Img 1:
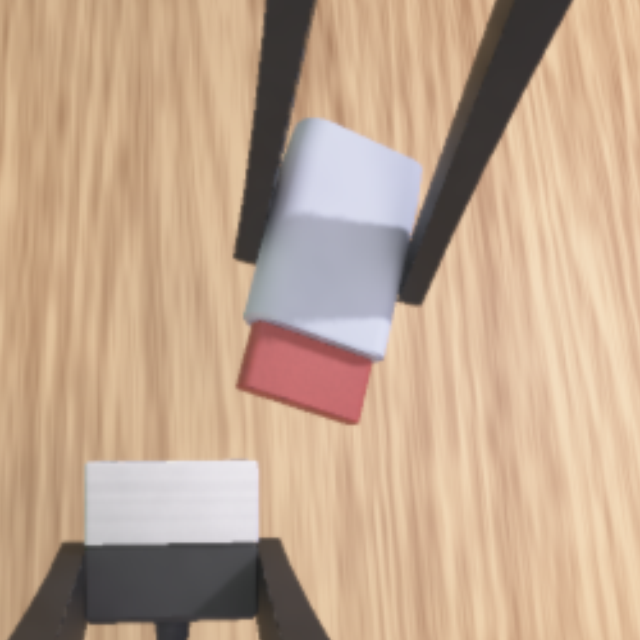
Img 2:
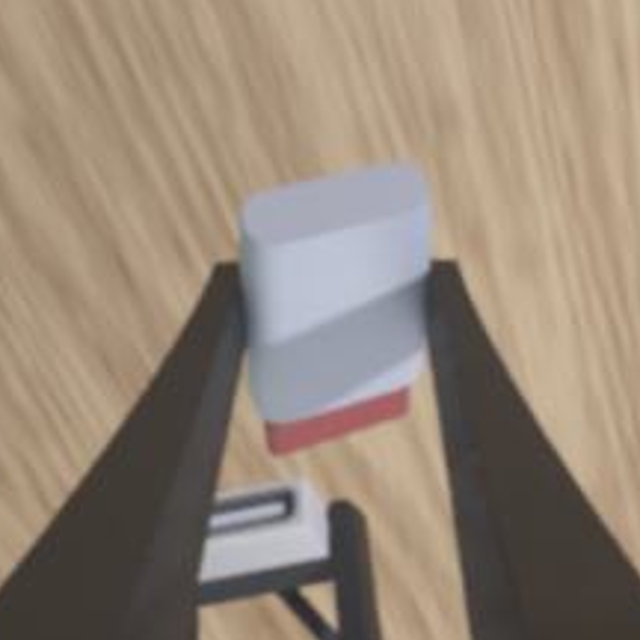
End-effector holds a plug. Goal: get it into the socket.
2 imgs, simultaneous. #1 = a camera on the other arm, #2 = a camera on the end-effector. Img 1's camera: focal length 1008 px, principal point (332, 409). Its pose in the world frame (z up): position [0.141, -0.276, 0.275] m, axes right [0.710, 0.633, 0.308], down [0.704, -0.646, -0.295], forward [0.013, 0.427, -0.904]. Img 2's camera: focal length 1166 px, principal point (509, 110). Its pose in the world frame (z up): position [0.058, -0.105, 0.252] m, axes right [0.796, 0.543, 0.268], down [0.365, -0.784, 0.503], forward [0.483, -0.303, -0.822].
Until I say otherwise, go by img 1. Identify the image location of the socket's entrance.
(172, 461)
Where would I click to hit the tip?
(298, 406)
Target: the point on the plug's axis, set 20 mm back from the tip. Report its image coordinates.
(325, 292)
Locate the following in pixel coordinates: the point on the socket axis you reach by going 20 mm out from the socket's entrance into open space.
(172, 331)
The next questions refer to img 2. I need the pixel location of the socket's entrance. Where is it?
(224, 516)
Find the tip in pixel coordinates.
(338, 425)
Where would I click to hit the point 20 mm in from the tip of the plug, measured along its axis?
(337, 339)
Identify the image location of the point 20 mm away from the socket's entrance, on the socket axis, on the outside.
(177, 461)
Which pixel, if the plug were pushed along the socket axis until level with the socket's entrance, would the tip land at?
(351, 450)
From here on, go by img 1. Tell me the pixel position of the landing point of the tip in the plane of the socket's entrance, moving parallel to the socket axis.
(298, 459)
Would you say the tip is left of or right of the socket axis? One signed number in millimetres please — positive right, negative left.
19.8
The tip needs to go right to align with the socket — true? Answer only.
no
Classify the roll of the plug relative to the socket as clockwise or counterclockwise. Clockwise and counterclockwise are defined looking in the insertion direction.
counterclockwise
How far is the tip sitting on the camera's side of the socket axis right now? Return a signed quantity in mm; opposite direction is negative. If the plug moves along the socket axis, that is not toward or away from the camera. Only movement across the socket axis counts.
-7.6
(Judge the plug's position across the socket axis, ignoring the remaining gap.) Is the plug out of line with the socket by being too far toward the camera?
No
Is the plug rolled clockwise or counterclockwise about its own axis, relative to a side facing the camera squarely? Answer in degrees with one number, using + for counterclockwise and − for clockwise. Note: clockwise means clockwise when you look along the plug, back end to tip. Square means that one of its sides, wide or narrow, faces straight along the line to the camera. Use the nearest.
22
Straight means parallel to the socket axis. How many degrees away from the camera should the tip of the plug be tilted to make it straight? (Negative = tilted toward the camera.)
9°
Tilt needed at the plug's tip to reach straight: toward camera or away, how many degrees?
Away, 9°
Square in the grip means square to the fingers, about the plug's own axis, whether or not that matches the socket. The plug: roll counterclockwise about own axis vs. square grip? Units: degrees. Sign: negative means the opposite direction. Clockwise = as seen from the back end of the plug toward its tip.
19
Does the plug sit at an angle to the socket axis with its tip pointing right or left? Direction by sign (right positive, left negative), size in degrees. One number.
-14
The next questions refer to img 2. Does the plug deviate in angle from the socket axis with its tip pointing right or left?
left
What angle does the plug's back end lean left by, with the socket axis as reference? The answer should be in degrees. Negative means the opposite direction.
-13
